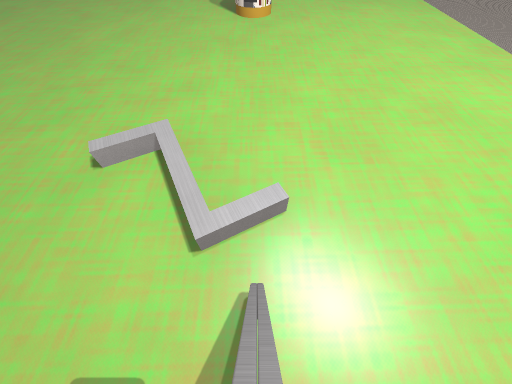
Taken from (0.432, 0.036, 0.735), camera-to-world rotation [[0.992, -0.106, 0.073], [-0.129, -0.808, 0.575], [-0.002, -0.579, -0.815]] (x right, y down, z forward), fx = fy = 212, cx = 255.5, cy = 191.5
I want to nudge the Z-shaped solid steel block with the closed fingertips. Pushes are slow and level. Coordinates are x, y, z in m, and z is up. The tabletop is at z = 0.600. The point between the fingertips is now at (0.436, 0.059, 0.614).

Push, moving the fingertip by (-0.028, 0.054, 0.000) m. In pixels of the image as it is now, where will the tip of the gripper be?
(204, 208)

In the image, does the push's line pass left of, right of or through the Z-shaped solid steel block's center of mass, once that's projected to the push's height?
Through it

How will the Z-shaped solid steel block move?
It slides along with almost no turn.

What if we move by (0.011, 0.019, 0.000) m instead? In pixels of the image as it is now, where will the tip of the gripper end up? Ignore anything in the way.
(271, 252)

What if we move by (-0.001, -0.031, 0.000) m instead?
(263, 362)

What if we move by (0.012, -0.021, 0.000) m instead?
(287, 333)
